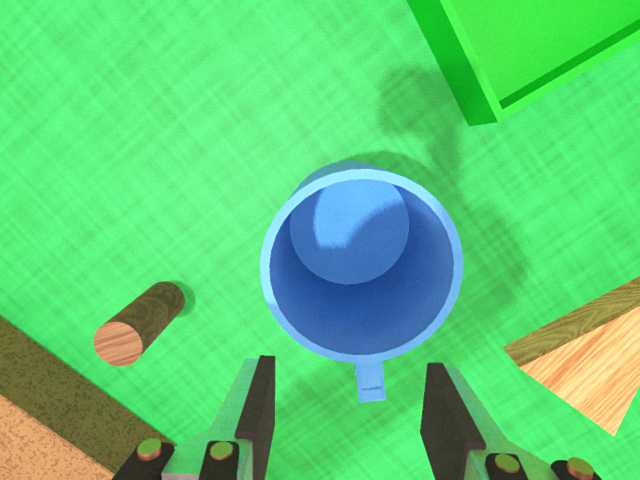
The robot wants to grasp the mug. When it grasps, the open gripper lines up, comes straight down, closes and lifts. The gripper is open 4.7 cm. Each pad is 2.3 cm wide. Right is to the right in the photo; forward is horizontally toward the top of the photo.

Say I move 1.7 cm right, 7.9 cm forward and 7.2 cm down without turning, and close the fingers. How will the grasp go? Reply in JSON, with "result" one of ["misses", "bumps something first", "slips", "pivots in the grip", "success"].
{"result": "bumps something first"}

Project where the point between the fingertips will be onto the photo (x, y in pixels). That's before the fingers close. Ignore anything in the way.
(382, 142)
